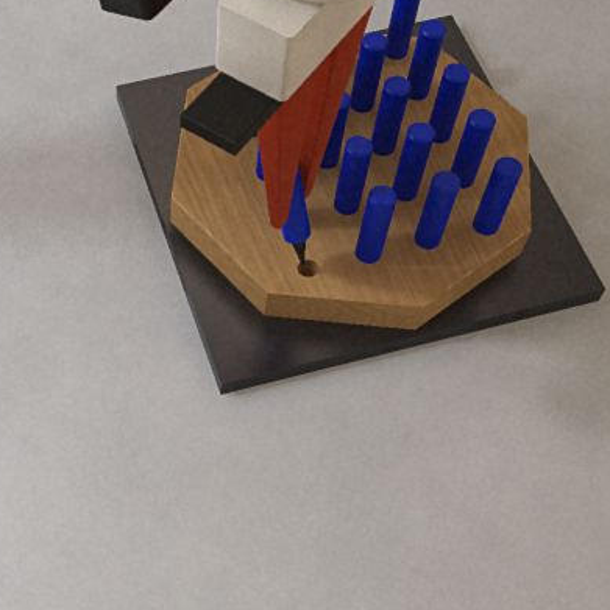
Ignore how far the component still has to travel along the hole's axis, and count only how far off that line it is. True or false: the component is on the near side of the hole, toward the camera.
True

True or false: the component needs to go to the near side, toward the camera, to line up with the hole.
False

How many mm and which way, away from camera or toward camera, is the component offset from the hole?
3 mm toward the camera.

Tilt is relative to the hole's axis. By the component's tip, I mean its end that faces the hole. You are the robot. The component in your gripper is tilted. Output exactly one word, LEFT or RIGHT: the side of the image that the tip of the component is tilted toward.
RIGHT

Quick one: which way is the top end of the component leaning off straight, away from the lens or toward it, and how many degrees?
Away from the lens, 8°

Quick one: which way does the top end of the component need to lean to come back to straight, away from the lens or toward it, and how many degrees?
Toward the lens, 8°

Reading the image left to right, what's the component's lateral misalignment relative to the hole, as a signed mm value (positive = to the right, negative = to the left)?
-2 mm
